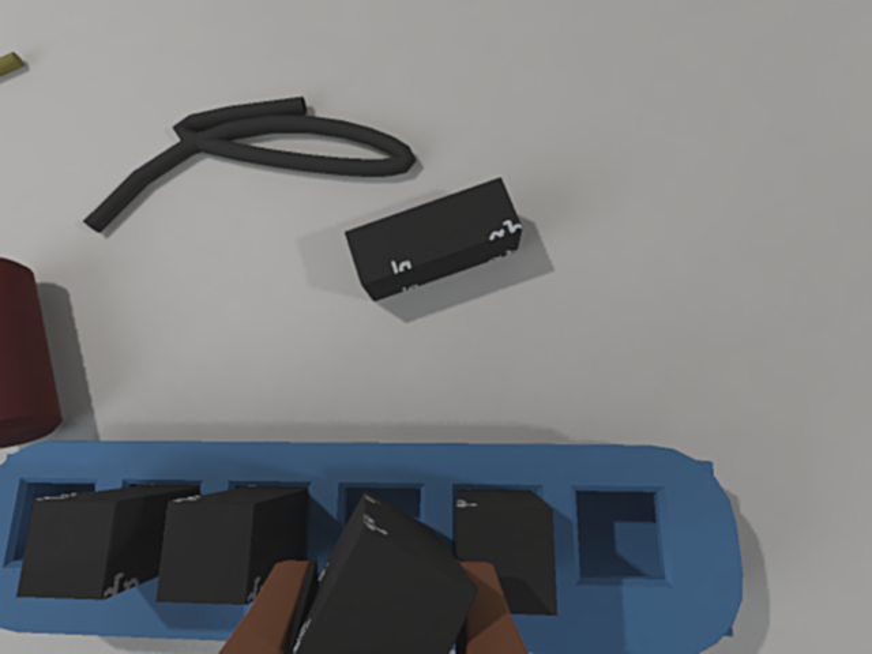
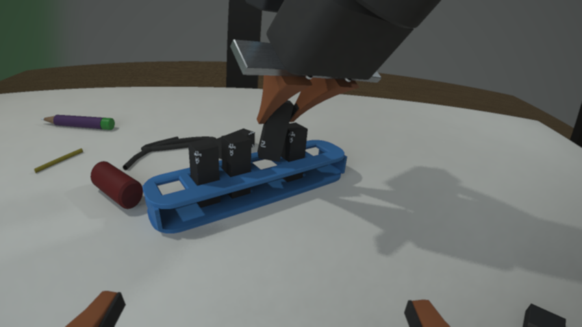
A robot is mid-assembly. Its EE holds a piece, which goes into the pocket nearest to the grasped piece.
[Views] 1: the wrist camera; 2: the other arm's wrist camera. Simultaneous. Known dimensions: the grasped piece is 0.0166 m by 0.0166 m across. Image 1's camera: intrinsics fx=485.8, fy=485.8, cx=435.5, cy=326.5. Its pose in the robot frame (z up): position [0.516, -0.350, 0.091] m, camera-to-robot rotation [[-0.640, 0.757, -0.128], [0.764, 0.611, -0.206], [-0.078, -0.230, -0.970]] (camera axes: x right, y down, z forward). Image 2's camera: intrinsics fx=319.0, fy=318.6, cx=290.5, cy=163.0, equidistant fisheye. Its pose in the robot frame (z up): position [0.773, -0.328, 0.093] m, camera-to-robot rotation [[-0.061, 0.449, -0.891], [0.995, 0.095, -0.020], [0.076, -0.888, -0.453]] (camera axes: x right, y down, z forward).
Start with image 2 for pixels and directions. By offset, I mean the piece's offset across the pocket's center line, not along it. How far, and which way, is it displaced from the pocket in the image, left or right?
2 mm right
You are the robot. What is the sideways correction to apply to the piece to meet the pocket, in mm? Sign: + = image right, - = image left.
-2 mm
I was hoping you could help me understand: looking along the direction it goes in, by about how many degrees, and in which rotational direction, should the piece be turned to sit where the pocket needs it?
28° counterclockwise
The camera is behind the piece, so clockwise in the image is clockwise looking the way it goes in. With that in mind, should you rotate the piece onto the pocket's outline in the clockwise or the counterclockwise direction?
Rotate it in the counterclockwise direction.
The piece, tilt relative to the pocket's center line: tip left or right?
left
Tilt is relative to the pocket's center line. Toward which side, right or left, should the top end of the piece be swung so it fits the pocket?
left
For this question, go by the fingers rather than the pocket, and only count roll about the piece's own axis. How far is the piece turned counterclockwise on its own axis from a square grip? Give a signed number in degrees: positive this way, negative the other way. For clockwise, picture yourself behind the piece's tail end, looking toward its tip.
-28
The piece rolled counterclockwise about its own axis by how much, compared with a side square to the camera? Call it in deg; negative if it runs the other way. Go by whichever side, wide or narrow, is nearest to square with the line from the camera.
10
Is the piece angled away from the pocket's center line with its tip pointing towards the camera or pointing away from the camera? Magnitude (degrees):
towards, 7°
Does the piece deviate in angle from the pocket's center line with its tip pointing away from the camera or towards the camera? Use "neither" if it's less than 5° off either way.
towards
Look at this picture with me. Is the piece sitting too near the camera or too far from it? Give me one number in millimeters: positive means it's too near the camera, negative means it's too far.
+1 mm
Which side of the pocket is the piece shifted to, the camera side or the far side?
The camera side, 1 mm.
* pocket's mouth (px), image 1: (380, 529)
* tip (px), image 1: (379, 546)
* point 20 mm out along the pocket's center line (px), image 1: (359, 548)
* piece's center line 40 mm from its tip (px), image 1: (386, 606)
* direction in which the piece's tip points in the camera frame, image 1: [-0.14, 0.23, 0.96]
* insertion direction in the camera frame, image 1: [0.08, 0.23, 0.97]
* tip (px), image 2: (267, 156)
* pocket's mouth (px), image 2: (265, 161)
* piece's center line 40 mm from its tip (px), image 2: (279, 108)
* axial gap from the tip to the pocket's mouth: 5 mm
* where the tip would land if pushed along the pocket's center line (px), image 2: (267, 162)
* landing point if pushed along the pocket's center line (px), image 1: (383, 541)
